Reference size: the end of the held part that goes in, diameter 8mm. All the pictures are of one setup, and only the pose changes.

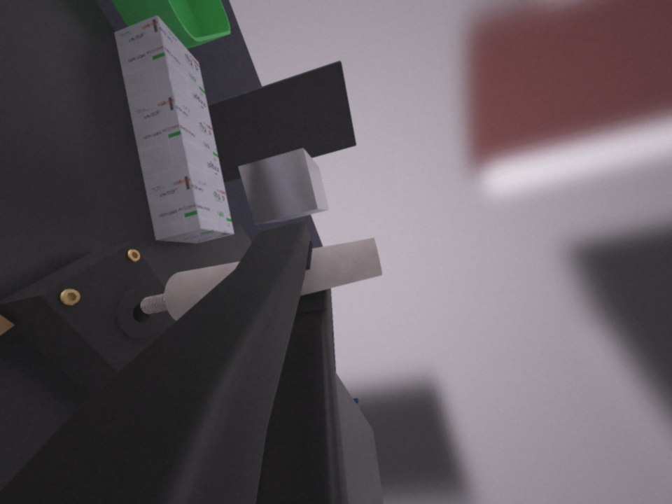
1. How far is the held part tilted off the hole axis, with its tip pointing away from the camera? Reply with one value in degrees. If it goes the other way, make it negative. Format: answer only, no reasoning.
0

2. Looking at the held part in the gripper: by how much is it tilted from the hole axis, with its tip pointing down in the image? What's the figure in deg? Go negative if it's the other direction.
0
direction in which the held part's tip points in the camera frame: [-0.97, 0.21, 0.14]
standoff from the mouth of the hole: 6.5 mm

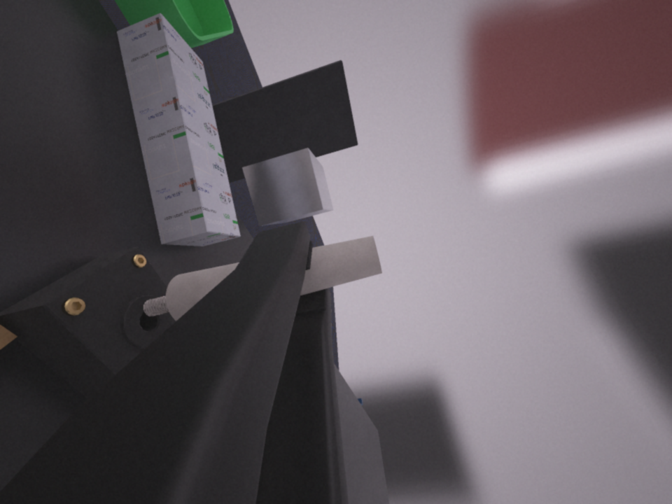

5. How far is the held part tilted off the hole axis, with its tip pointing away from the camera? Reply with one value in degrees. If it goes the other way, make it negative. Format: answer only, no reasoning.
1

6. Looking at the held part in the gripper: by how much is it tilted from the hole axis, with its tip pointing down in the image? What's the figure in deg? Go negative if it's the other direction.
1
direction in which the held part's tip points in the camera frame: [-0.96, 0.23, 0.16]
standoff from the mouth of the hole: 0.2 mm

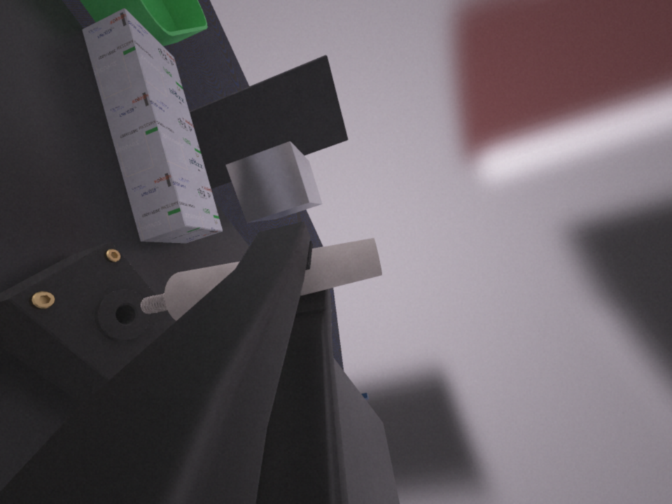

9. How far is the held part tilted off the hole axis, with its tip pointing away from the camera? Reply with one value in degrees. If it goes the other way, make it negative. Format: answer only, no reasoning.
0

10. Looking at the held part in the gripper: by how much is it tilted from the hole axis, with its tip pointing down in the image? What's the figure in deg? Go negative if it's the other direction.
-4
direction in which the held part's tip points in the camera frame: [-0.97, 0.21, 0.14]
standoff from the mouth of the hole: 10.1 mm

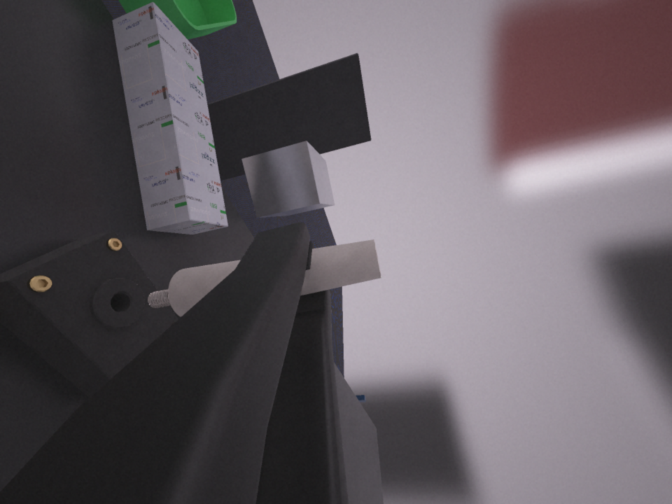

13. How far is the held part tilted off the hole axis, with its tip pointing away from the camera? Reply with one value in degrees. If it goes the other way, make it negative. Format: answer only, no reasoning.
0

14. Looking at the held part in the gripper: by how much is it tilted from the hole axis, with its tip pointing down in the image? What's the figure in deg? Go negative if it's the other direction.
1
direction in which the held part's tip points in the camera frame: [-0.96, 0.19, 0.20]
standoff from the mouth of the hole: 14.8 mm

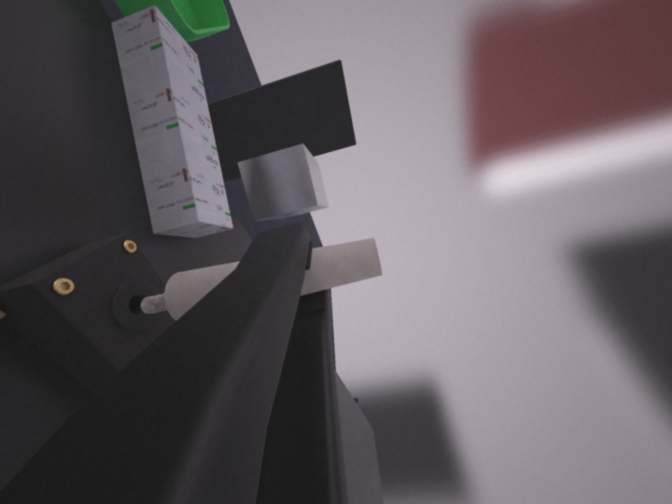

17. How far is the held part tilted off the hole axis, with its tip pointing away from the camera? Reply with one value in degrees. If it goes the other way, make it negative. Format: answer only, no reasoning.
0

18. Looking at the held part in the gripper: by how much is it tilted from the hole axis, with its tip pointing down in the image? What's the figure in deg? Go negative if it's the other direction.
0
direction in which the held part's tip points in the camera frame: [-0.97, 0.21, 0.14]
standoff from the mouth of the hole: 5.2 mm

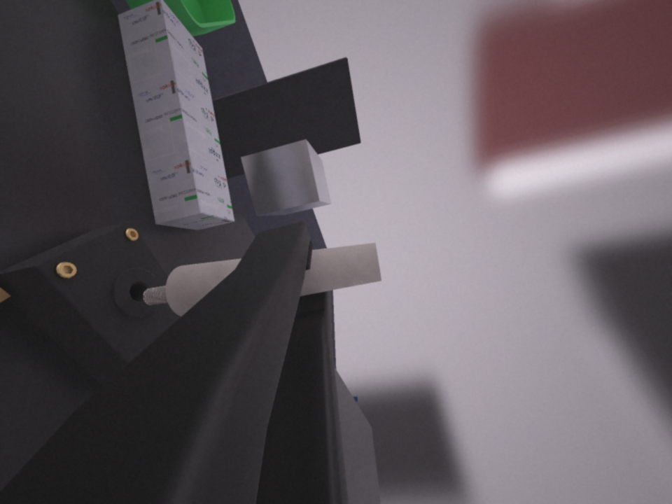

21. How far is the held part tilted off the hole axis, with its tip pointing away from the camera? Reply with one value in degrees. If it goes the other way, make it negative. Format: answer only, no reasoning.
1

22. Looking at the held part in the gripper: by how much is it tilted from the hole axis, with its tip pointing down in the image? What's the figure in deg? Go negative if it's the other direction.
-2
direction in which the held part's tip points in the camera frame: [-0.97, 0.16, 0.17]
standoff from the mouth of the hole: 5.7 mm
